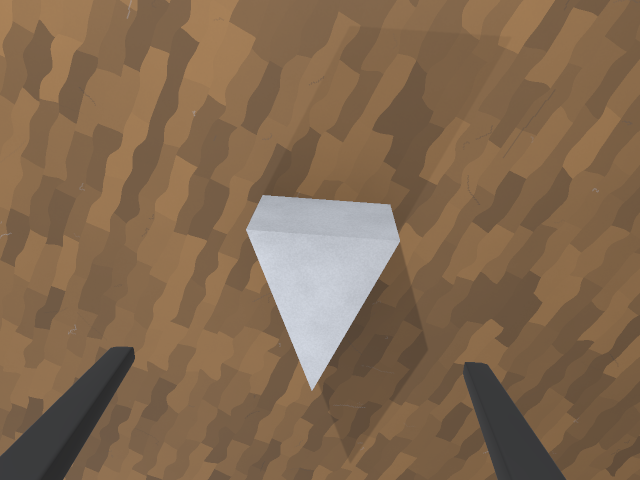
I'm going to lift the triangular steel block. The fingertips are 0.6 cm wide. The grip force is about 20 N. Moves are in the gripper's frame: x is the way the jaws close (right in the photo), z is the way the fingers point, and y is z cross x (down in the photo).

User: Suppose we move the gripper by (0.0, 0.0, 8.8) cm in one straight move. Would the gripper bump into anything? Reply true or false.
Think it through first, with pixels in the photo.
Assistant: Path of the gripper's tip: (297, 360) to (313, 243)
Height above the table: 10.6 cm to 1.8 cm
Nothing is in the way.
Answer: false

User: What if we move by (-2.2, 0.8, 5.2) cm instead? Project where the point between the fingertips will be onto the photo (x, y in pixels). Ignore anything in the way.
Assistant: (254, 294)

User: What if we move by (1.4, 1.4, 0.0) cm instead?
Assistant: (342, 399)

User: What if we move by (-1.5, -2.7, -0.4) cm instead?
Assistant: (243, 286)
